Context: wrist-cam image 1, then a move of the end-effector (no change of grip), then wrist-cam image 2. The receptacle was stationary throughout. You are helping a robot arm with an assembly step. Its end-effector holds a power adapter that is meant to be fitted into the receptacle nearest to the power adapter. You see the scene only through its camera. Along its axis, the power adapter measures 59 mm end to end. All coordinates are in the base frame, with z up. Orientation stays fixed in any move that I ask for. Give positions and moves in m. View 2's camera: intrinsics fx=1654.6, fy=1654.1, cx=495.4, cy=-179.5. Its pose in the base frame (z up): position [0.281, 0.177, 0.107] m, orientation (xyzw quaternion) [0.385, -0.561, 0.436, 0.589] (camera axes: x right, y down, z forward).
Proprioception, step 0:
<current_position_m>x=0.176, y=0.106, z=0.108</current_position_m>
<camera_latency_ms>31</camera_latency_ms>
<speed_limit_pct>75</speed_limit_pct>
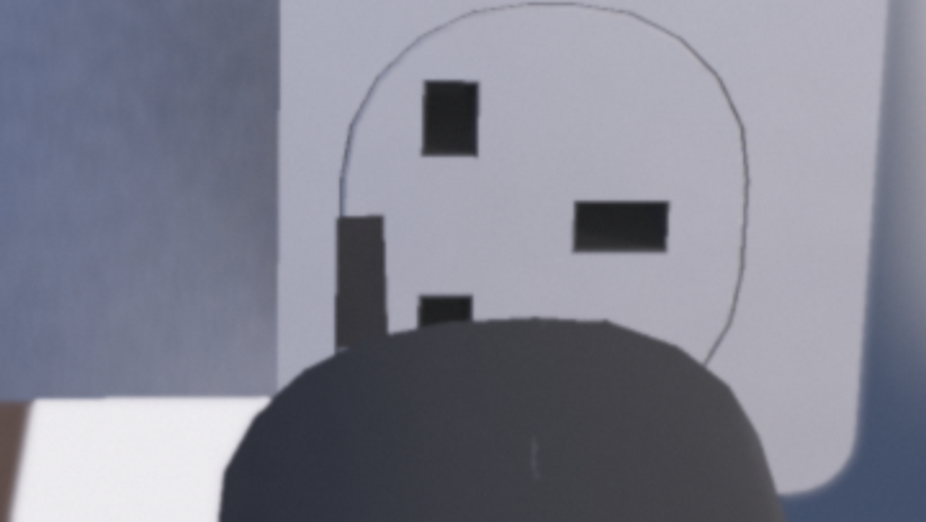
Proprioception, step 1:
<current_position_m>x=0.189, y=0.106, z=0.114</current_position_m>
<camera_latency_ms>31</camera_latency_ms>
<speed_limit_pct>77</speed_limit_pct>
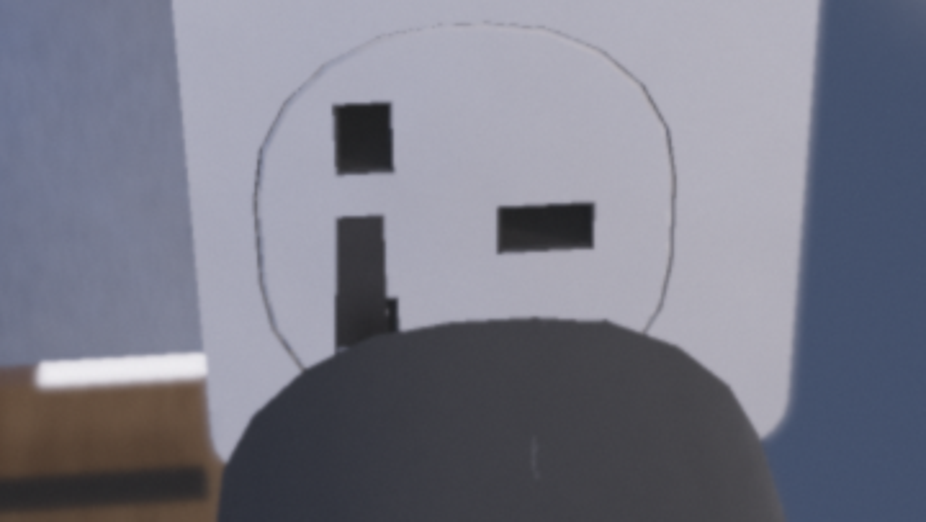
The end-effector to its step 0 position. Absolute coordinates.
x=0.176, y=0.106, z=0.108

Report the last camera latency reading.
31 ms

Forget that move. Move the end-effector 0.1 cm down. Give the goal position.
x=0.189, y=0.106, z=0.113
